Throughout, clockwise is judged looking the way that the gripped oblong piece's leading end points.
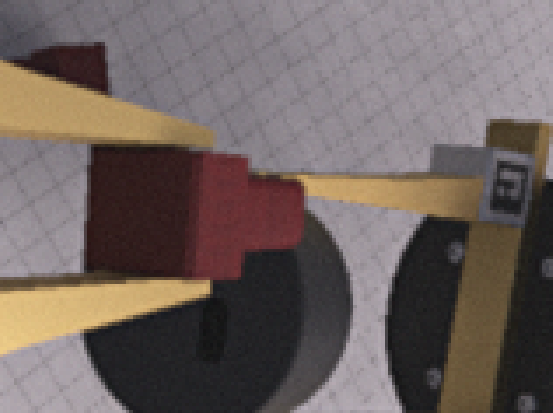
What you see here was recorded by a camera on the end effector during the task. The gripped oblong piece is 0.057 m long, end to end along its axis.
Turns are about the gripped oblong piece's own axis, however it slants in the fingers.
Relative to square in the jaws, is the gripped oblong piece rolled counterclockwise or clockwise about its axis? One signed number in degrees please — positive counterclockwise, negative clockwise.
-3
